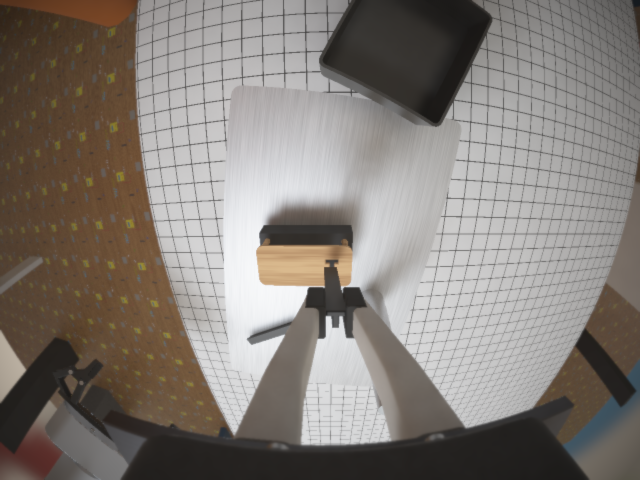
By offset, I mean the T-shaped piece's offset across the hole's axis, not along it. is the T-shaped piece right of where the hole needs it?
no
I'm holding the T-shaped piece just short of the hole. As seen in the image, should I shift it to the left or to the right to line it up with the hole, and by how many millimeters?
To the right, 1.4 mm
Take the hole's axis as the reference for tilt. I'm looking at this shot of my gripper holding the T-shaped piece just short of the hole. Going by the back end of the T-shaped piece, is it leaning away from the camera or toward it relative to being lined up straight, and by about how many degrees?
Toward the camera, 13°
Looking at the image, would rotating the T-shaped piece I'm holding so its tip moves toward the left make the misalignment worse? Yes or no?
Yes
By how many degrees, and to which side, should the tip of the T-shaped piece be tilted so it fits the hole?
2° to the right
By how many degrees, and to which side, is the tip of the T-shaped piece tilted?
2° to the left
